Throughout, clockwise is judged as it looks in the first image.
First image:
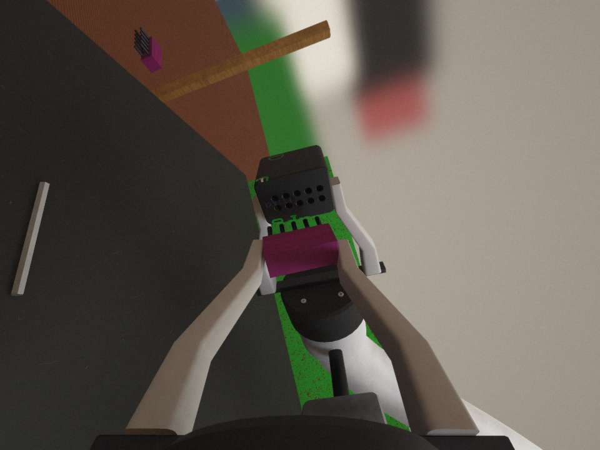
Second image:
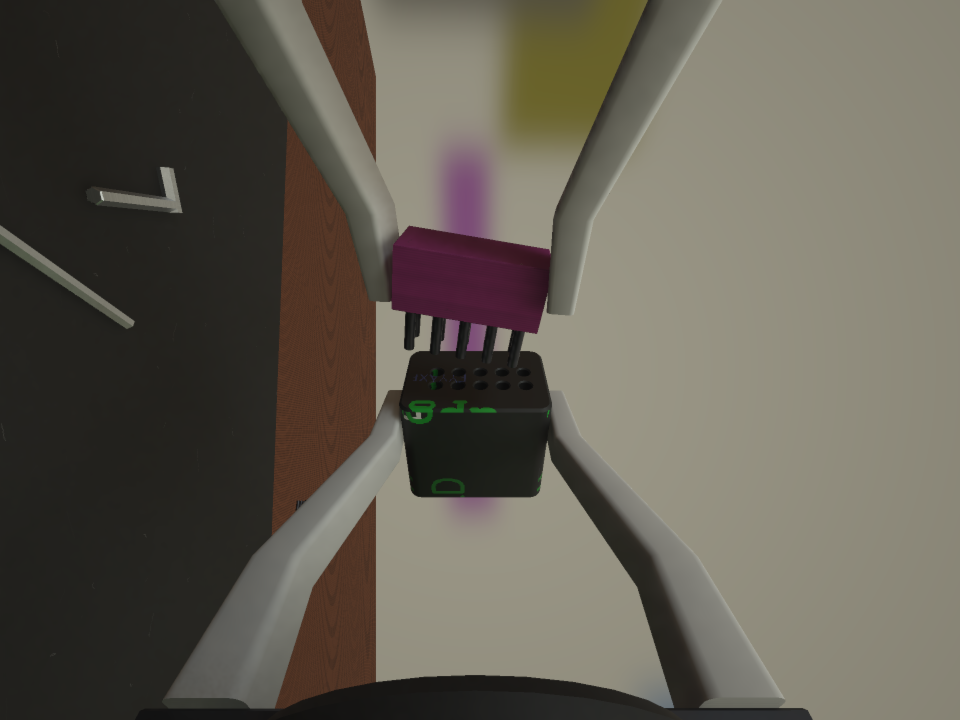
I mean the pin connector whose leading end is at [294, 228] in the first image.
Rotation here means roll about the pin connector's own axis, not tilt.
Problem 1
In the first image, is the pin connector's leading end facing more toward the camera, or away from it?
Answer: away
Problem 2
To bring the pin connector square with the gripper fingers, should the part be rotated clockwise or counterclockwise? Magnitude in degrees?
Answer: 8 degrees clockwise
